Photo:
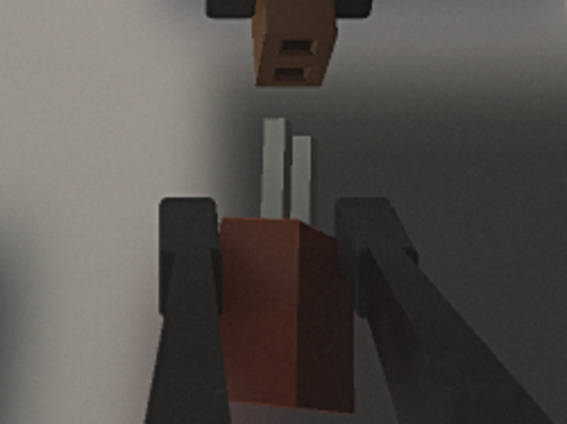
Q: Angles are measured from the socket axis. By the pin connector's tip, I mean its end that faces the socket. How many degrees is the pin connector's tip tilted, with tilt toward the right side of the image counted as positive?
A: 7°
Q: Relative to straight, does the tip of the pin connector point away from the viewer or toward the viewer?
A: toward
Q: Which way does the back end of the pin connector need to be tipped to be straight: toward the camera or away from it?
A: The back end needs to be tipped toward the camera.
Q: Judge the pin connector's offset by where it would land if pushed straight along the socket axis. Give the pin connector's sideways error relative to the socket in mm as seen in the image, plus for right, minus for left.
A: -1.5 mm
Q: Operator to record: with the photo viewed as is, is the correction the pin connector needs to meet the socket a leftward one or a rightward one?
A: Rightward
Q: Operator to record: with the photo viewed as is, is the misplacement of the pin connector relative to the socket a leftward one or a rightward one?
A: Leftward
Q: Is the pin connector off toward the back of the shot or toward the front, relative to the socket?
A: Toward the front
